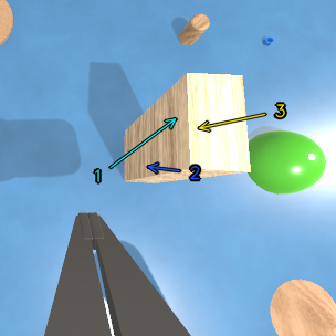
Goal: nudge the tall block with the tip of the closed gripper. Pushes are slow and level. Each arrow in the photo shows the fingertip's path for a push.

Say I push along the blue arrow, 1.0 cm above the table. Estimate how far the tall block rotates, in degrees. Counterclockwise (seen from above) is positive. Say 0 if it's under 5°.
-28
